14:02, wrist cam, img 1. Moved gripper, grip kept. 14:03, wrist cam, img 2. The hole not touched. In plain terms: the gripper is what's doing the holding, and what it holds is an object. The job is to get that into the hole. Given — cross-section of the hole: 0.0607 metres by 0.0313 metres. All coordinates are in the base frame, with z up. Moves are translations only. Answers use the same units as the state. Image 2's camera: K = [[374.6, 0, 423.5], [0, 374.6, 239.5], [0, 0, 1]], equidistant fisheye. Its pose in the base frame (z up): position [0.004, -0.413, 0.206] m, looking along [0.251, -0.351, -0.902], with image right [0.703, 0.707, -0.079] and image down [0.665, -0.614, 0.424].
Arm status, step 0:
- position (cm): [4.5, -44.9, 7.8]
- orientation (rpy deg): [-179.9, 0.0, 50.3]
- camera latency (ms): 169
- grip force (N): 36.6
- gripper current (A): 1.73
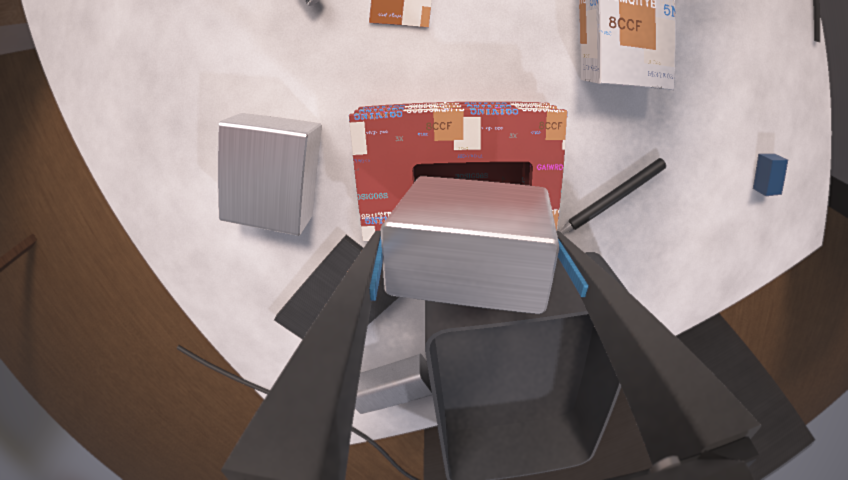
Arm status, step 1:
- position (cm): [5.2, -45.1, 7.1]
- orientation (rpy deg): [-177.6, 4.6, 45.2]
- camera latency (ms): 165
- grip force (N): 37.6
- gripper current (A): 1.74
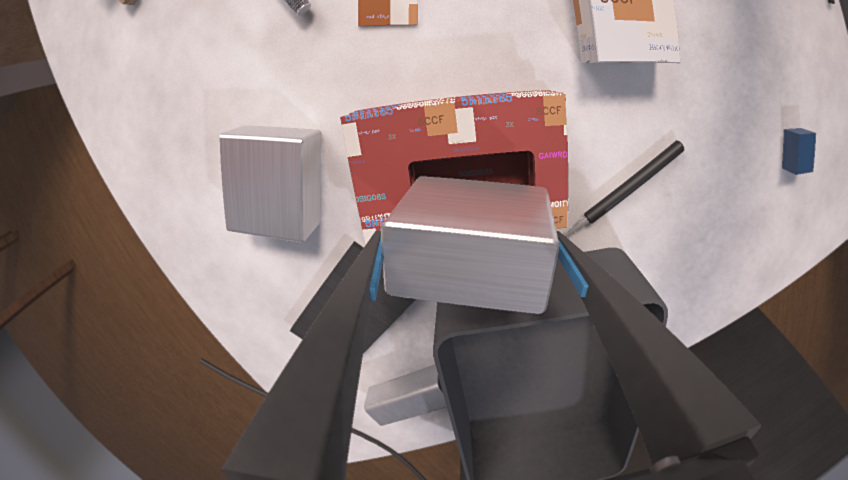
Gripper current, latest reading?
1.74 A
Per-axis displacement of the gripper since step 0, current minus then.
[0.7, -0.2, -0.7]
